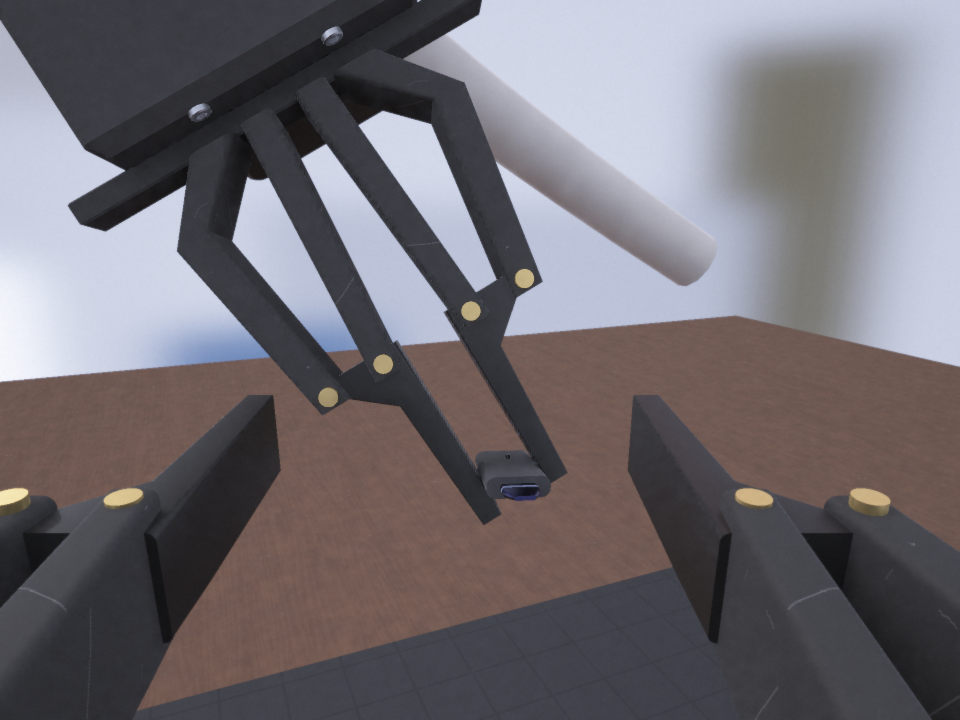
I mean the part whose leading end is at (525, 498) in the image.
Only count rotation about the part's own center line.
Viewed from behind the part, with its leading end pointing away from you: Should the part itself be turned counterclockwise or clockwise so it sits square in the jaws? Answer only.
clockwise
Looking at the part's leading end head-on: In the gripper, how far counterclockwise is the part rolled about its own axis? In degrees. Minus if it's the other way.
-30.3
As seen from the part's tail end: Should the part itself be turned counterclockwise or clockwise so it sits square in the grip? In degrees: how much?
clockwise, 30.3°
